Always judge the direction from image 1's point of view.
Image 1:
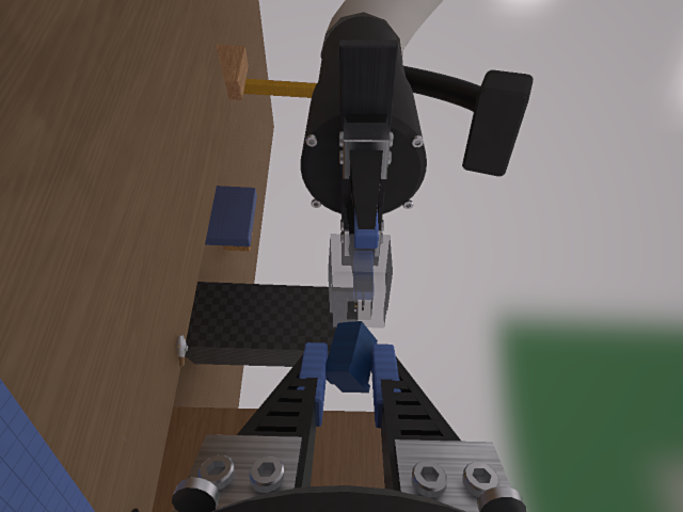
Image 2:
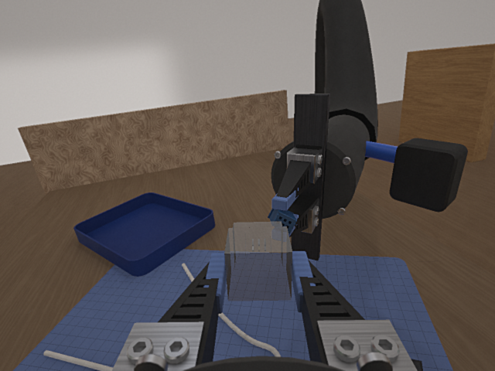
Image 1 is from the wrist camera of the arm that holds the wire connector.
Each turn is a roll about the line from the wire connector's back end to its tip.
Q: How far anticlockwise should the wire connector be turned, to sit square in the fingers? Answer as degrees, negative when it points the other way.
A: -29

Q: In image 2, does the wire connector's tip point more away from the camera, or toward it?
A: Toward
